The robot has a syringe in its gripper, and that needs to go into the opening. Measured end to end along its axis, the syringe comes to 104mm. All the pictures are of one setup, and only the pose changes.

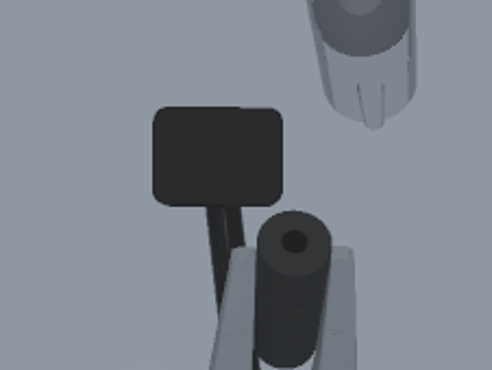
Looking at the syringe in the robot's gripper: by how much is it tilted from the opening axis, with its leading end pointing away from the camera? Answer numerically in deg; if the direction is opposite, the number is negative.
12.8
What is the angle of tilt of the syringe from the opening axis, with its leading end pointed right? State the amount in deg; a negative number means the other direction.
7.7
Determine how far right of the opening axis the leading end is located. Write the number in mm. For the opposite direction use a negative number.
12
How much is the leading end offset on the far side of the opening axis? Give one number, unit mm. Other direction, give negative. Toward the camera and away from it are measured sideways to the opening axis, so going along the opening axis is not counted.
14
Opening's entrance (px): (294, 241)
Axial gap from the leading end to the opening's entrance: 27 mm

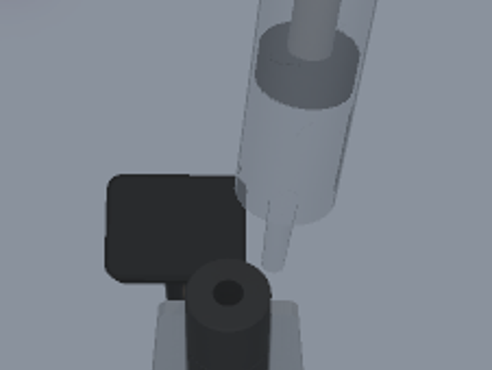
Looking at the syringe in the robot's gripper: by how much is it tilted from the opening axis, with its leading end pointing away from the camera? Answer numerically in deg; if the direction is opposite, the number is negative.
-10.1
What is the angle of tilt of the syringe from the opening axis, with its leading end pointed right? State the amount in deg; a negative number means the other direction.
-4.9
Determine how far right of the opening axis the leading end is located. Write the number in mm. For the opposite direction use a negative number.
8
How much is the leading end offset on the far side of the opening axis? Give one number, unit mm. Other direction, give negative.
1
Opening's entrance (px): (228, 292)
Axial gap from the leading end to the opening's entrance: 8 mm

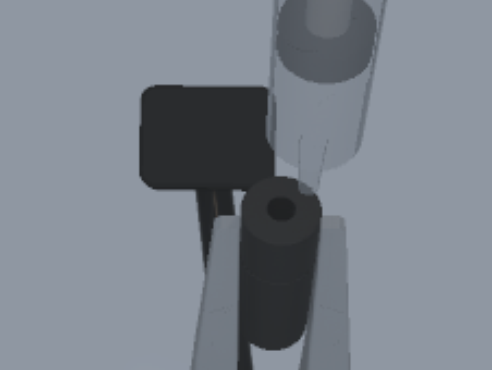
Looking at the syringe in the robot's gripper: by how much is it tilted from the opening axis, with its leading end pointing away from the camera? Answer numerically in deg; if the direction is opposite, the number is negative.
0.0
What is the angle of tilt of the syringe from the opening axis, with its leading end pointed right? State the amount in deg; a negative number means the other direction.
0.0
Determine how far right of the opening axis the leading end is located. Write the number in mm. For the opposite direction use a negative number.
5
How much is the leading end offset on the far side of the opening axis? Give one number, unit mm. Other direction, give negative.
1
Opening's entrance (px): (281, 208)
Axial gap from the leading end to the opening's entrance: 7 mm

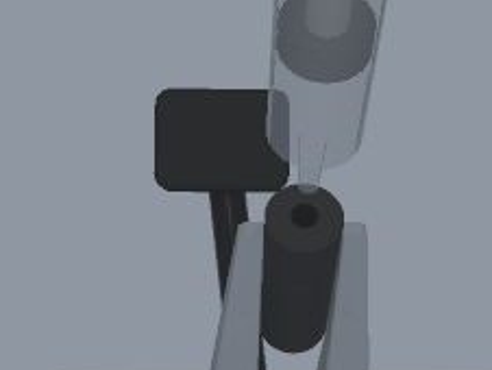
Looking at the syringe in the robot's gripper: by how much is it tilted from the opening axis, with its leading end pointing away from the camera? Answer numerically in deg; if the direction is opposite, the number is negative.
0.0
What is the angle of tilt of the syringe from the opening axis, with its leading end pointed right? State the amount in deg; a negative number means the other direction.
0.0
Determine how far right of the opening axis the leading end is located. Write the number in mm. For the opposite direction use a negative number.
0
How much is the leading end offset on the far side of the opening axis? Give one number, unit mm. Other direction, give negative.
0
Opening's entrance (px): (304, 215)
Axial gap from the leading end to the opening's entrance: 11 mm

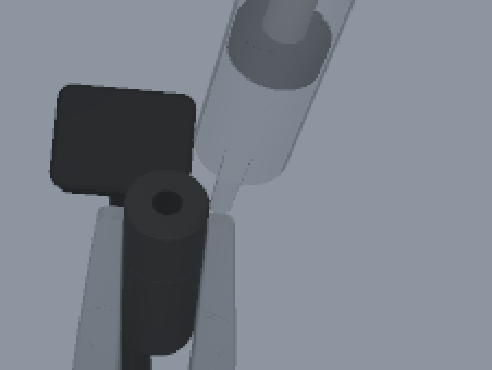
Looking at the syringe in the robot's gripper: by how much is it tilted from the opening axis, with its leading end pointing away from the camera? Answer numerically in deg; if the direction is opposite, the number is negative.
-3.7
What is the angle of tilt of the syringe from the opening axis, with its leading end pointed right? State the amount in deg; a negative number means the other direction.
-7.5
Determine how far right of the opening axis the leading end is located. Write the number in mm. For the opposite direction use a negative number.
10
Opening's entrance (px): (167, 202)
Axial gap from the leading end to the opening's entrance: 0 mm

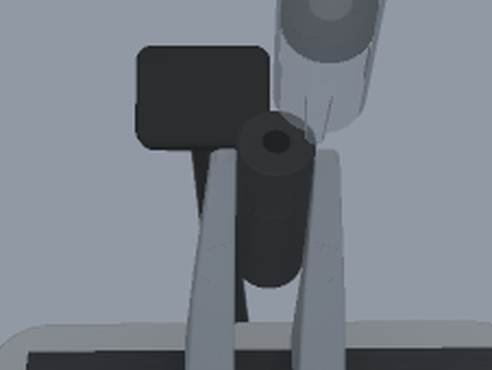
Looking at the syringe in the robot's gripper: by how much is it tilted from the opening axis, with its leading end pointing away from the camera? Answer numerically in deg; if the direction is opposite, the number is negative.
9.0
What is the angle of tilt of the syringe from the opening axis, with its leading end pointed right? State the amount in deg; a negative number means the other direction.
0.3
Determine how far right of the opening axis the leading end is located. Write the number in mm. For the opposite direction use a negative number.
7
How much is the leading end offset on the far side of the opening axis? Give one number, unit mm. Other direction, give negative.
0
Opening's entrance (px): (276, 141)
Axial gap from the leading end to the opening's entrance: 3 mm

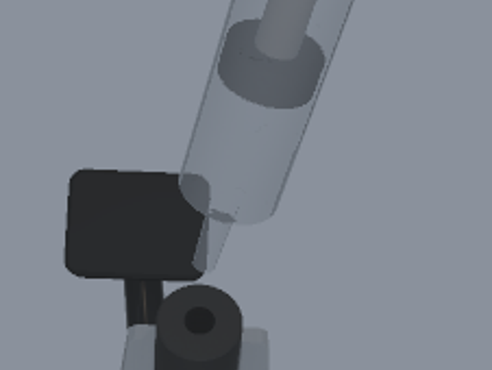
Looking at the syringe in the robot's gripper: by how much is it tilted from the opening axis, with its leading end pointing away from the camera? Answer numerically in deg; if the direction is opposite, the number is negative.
-13.8
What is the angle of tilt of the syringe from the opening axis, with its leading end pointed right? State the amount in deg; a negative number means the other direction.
-10.2
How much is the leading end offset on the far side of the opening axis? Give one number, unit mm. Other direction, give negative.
4
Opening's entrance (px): (199, 320)
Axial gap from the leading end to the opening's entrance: 13 mm
